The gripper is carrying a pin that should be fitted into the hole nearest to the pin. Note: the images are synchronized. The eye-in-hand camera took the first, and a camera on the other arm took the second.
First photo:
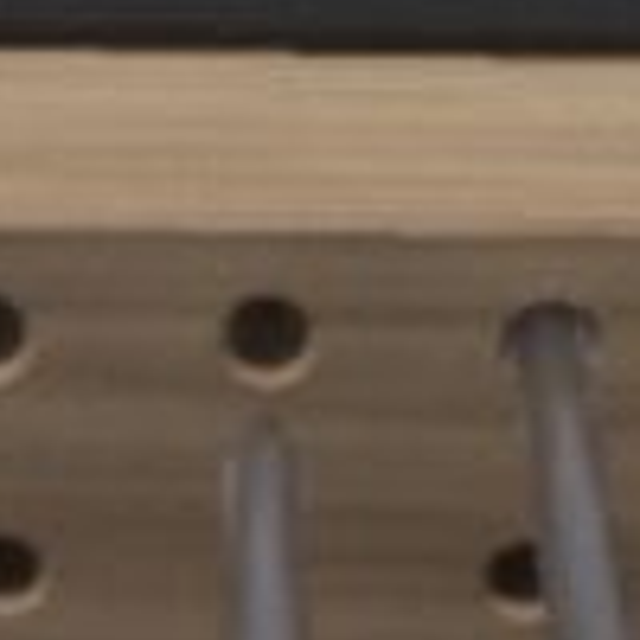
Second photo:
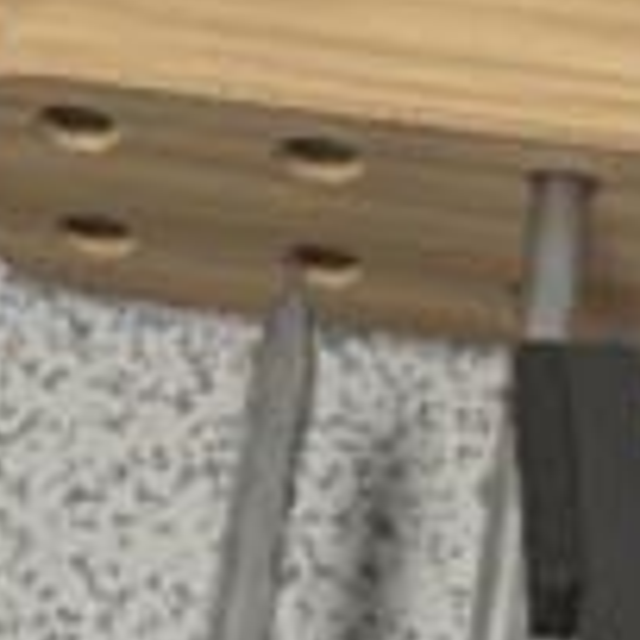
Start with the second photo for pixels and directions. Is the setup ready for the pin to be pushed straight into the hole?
Yes. It's lined up and straight, so slide it straight in.
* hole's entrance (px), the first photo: (267, 340)
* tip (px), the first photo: (265, 414)
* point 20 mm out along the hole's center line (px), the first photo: (265, 480)
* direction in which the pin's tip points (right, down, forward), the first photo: [-0.01, -0.70, 0.72]
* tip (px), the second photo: (300, 266)
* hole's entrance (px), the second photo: (319, 159)
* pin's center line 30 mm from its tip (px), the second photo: (246, 580)
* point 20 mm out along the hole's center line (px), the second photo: (285, 359)
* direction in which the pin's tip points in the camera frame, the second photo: [0.15, -0.92, 0.37]
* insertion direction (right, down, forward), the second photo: [0.15, -0.92, 0.37]
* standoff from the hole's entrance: 0.0109 m
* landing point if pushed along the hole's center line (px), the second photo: (318, 158)
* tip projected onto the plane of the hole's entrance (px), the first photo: (266, 340)
